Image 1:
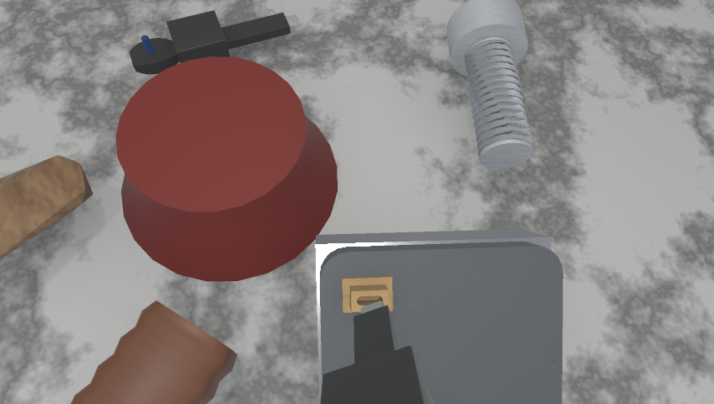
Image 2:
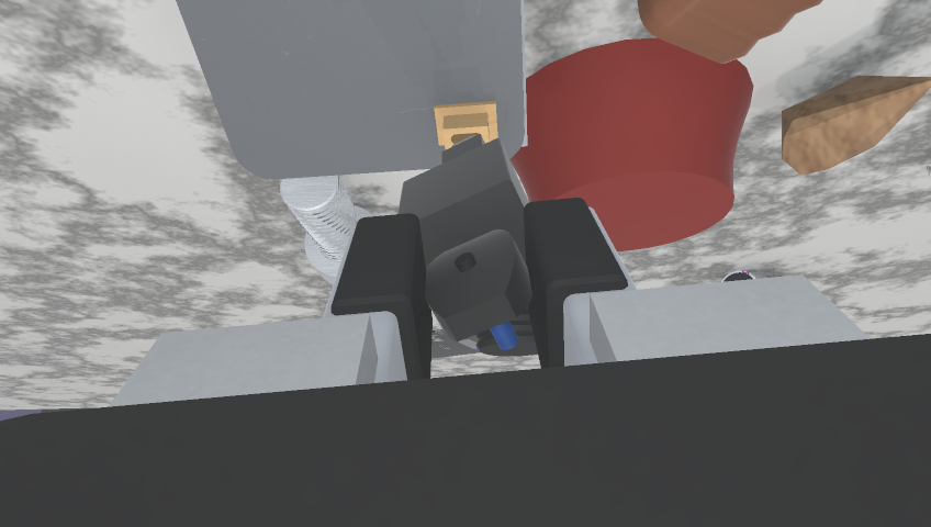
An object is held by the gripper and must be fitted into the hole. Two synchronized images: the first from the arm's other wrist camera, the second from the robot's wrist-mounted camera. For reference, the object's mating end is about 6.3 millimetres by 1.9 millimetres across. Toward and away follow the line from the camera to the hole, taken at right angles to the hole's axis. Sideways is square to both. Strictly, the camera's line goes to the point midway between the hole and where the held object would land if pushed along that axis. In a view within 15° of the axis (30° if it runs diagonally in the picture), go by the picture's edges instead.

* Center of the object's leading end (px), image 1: (372, 306)
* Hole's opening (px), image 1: (369, 300)
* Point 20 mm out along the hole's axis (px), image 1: (379, 324)
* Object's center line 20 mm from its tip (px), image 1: (376, 352)
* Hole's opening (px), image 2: (466, 138)
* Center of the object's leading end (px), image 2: (464, 143)
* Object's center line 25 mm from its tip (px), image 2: (468, 183)
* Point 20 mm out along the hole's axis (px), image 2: (464, 189)
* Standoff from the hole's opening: 3 mm
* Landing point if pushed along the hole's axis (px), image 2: (464, 136)
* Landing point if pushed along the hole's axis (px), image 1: (371, 303)
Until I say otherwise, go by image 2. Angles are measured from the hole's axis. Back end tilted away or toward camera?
toward
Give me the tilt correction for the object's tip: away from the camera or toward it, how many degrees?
Toward the camera, 13°
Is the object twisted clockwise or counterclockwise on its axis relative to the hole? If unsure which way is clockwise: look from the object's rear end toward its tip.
Counterclockwise
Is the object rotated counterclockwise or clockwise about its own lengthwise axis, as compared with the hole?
Counterclockwise
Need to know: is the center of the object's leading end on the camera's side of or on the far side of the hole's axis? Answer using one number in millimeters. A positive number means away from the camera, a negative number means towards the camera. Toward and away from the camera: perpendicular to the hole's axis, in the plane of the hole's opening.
-1
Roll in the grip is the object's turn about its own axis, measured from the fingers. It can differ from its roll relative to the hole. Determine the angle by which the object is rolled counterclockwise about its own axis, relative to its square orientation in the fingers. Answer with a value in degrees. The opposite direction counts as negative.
20
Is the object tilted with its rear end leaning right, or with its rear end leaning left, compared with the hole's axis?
Right
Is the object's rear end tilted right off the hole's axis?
Yes
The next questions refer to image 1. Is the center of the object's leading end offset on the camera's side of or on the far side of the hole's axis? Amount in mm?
1 mm to the far side
